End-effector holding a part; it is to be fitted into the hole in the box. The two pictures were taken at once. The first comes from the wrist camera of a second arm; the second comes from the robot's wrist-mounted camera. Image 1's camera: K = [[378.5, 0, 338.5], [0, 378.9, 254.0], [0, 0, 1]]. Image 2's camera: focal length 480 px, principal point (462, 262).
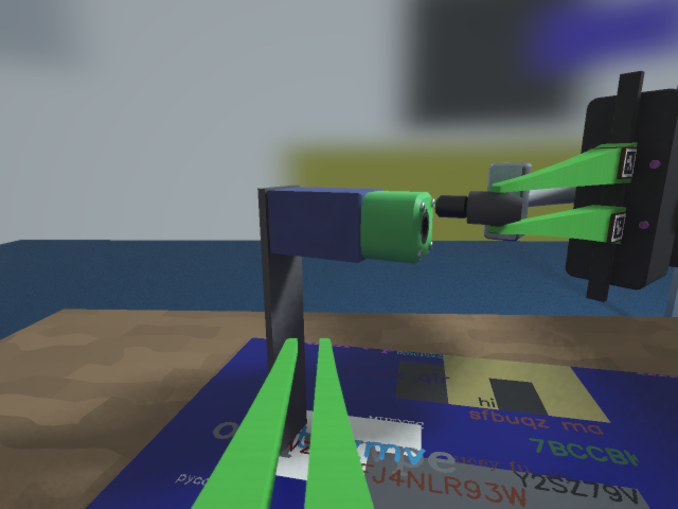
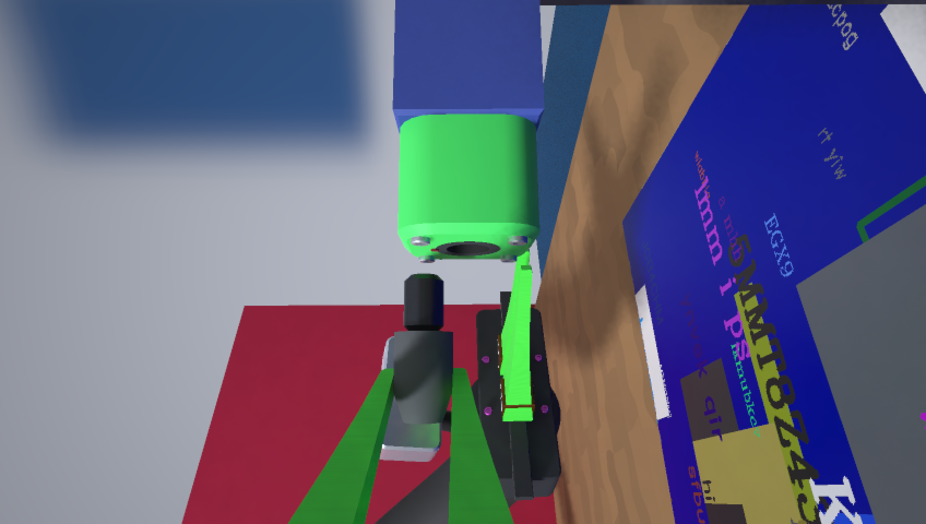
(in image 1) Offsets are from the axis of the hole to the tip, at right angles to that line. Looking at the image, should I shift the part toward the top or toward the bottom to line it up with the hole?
Shift it toward the bottom of the image.
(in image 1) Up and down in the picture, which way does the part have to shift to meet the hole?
Down
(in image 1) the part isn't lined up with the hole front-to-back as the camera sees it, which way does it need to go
back, away from the camera
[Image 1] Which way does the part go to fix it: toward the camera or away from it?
Away from the camera, 6 mm.
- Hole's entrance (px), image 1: (425, 227)
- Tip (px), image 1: (436, 206)
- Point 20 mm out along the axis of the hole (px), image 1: (469, 230)
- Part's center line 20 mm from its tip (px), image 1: (483, 207)
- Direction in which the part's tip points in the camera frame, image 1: [-0.89, -0.10, 0.44]
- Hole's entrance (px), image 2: (468, 249)
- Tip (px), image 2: (424, 275)
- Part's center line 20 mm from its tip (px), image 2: (423, 357)
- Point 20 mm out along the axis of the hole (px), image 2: (468, 331)
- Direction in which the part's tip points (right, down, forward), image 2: [-0.01, -0.98, 0.19]
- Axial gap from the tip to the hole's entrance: 0.6 cm
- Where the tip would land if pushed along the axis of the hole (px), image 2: (424, 252)
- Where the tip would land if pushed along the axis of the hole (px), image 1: (424, 205)
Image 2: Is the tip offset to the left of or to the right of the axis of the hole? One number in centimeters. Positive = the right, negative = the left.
-1.1
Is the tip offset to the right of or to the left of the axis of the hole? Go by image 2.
Left
